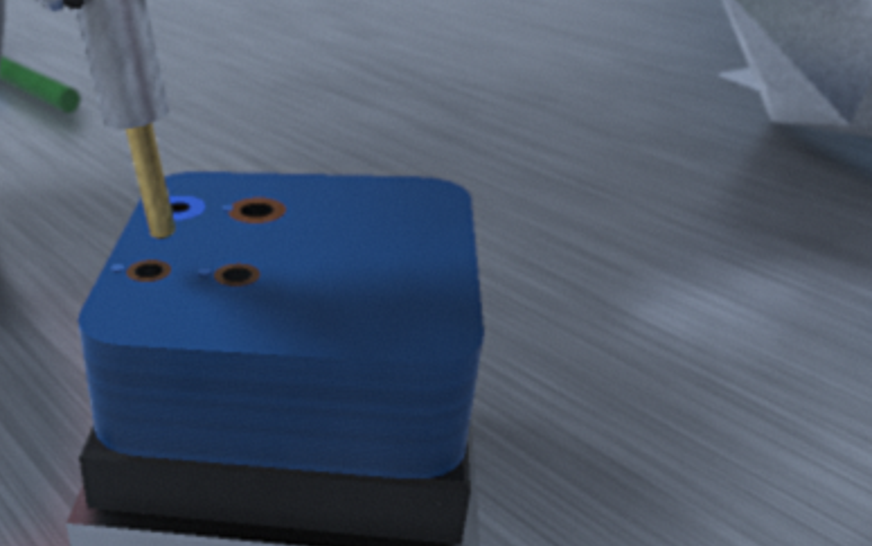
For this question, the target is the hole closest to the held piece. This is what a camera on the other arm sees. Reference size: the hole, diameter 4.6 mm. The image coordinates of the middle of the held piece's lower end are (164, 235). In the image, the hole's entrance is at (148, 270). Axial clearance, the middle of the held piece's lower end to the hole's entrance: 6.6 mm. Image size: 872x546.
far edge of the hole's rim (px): (148, 263)
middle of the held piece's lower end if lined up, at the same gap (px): (145, 232)
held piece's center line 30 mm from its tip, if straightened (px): (147, 28)
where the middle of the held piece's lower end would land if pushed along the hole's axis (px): (167, 274)
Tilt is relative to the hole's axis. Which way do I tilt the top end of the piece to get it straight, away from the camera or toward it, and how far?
Toward the camera, 5 degrees
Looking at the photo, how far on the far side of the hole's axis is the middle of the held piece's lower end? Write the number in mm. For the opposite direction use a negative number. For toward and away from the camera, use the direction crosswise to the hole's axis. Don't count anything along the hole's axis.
-1
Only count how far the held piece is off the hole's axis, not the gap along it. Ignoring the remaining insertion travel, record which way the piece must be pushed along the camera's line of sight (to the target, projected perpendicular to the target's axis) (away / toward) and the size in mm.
Away, 1 mm
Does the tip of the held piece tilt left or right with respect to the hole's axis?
right
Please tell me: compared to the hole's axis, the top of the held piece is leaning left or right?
left
